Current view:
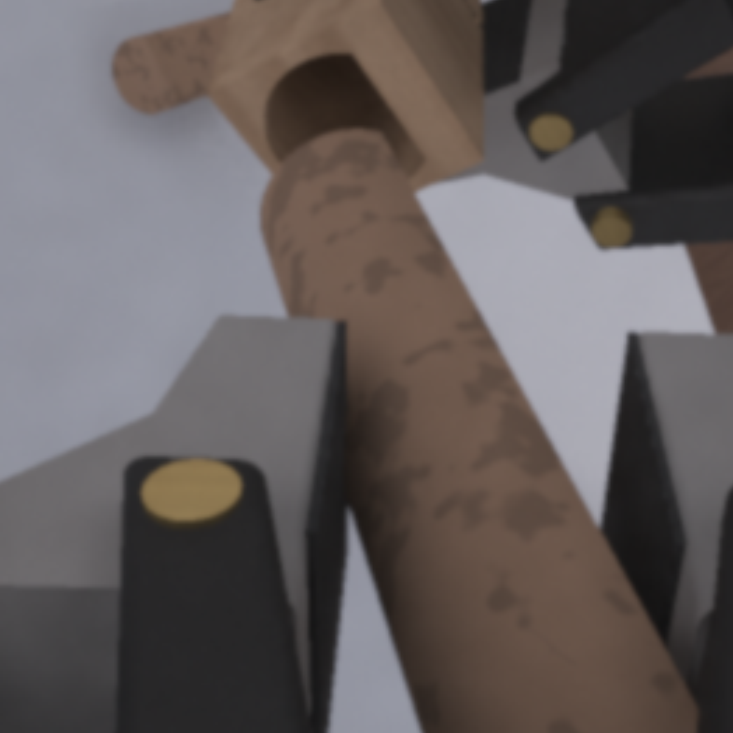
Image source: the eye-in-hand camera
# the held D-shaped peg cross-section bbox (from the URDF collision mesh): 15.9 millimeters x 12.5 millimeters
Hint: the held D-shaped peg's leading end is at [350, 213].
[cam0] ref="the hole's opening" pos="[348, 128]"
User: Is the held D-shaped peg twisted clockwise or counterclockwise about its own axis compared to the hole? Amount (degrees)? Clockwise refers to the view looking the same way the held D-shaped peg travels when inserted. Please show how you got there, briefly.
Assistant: Across its tip, its midline runs from [282, 235] to [417, 190]
Matched to the hole, that would run from [292, 253] to [409, 172]
So it's rolled about 18° clockwise
Final answer: clockwise, 18°

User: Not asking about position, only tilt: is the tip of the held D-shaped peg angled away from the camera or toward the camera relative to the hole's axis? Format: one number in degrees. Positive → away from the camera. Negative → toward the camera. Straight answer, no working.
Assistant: 10

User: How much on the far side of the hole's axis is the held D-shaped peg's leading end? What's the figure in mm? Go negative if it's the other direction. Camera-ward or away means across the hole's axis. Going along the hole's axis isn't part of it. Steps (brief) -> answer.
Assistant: Tip at [350, 213], hole at [348, 128]
Gap along the axis ≈ 13.5 mm
Pushed straight in, it lands at [360, 128]
Its miss has a component of 2.2 px toward the camera
Scale that way ≈ 8.84 px/mm
Offset = 2.2 / 8.84 = 0.2 mm
Final answer: -0.2

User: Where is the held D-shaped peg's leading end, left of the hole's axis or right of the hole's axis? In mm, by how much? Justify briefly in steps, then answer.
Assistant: Tip at [350, 213], hole at [348, 128]
Gap along the axis ≈ 13.5 mm
Pushed straight in, it lands at [360, 128]
Its miss has a component of 11.3 px right
Scale that way ≈ 10.54 px/mm
Offset = 11.3 / 10.54 = 1.1 mm
Final answer: right, 1.1 mm
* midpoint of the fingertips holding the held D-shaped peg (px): [479, 448]
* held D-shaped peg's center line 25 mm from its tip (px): [423, 375]
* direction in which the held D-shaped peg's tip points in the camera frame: [-0.30, -0.56, 0.77]
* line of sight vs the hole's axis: 33°
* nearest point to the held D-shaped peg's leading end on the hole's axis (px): [338, 213]
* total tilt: 18°
